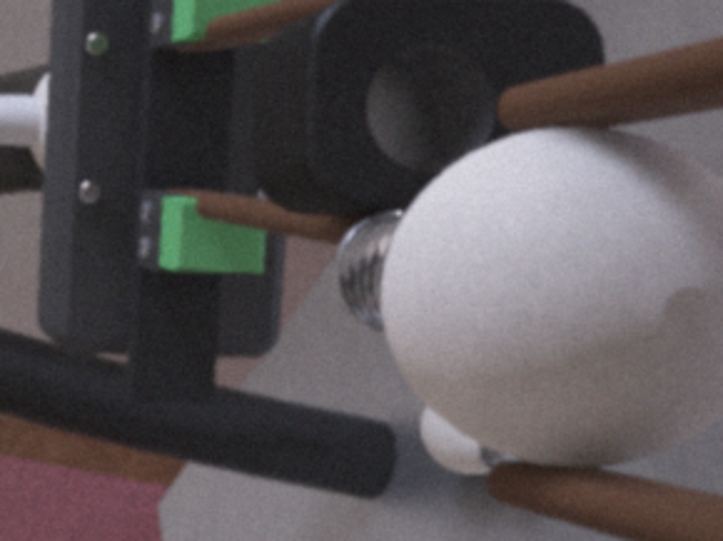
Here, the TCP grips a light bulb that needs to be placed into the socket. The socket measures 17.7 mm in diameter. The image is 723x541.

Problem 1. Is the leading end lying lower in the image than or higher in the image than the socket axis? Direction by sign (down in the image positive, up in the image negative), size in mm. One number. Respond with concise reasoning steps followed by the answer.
Leading end at (388, 272), socket at (431, 108)
Gap along the axis ≈ 1.5 mm
Pushed straight in, it lands at (383, 272)
Its miss has a component of 156.0 px down in the image
Scale that way ≈ 7.18 px/mm
Offset = 156.0 / 7.18 = 21.7 mm
Answer: 21.7

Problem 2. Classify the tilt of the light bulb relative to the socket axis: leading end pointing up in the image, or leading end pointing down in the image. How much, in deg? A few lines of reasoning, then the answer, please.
Leading end at (388, 272)
50 mm back along its center line: (637, 306)
If it were straight, that would be at (605, 270)
The difference has a component of 40.4 px down in the image
At about 9.82 px/mm, that's 40.4 / 9.82 = 4.1 mm
Its tail end leans asin(4.1 / 50) = 5° that way, so its leading end points up in the image
Answer: 5° up

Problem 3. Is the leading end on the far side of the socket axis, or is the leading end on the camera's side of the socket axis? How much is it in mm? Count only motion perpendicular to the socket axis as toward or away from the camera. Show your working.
Leading end at (388, 272), socket at (431, 108)
Gap along the axis ≈ 1.5 mm
Pushed straight in, it lands at (383, 272)
Its miss has a component of 69.2 px towards the camera
Scale that way ≈ 7.23 px/mm
Offset = 69.2 / 7.23 = 9.6 mm
Answer: 9.6 mm to the camera's side

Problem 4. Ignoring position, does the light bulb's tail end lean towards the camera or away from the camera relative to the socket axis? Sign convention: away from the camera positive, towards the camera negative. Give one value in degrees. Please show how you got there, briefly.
If it were straight, the light bulb would be seen about 24° from end-on
It's seen about 28° from end-on
Its tail end leans 28 - 24 = 4° away from the camera, so its leading end points towards the camera
Answer: 4

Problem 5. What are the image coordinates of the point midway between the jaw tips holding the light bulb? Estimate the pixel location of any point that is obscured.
(539, 296)

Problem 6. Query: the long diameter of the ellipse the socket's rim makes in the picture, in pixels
128

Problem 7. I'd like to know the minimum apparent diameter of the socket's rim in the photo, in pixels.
126

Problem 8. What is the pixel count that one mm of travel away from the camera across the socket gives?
7.2
